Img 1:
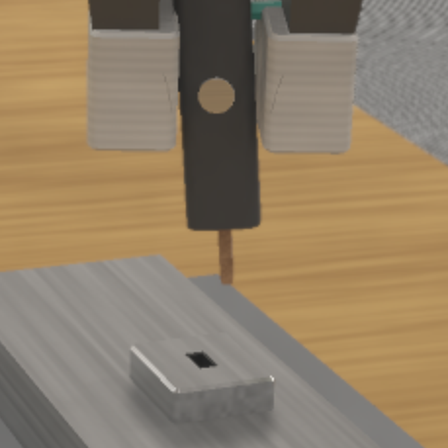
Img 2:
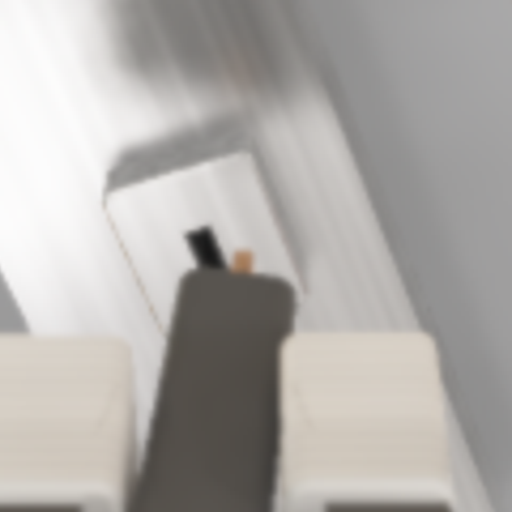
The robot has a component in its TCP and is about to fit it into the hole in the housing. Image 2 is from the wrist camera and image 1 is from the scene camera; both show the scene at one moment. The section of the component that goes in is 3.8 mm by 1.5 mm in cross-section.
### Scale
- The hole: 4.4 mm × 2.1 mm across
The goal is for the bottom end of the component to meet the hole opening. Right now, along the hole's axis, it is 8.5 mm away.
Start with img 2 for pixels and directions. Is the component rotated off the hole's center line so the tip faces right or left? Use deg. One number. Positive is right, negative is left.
4.8
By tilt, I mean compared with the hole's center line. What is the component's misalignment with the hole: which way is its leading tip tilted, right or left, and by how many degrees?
Right, 4.8 degrees
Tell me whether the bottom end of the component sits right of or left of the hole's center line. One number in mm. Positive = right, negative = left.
2.9
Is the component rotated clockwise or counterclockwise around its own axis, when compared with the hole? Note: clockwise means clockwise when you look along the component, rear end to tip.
clockwise
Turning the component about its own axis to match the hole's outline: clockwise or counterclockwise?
counterclockwise
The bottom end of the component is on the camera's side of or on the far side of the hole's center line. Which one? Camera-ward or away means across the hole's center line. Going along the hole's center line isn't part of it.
camera's side
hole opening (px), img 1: [201, 359]
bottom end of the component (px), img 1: [227, 280]
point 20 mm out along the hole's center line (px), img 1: [207, 200]
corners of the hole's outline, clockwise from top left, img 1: [186, 354], [202, 352], [216, 365], [200, 367]
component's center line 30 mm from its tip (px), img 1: [215, 37]
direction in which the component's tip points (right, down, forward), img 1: [0.05, 0.96, 0.29]
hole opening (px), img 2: [206, 252]
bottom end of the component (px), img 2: [243, 265]
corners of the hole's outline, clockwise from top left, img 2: [185, 234], [209, 226], [227, 269], [204, 276]
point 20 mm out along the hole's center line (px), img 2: [201, 404]
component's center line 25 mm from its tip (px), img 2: [210, 478]
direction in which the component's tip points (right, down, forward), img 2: [0.10, -0.44, 0.89]
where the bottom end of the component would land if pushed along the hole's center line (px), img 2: [243, 206]
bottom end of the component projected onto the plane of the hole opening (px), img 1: [225, 346]
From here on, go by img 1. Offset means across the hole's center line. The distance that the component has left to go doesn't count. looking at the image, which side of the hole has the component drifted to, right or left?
right
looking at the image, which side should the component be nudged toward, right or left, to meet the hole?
left
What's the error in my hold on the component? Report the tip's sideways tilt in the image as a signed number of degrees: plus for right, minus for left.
4.8°
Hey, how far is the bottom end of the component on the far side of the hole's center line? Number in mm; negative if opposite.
4.5
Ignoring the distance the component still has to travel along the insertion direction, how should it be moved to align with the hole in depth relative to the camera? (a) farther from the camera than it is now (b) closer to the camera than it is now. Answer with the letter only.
b
